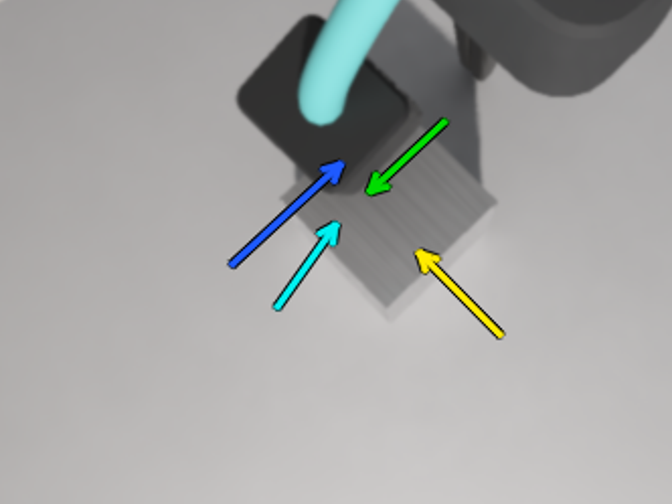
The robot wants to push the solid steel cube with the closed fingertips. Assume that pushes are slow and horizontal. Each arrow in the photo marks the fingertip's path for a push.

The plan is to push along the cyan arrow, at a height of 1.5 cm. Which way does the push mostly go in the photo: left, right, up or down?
up

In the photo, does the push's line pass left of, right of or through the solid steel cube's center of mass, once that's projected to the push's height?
Left of it

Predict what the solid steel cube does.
It slides, and turns clockwise by about 15° (seen from above).
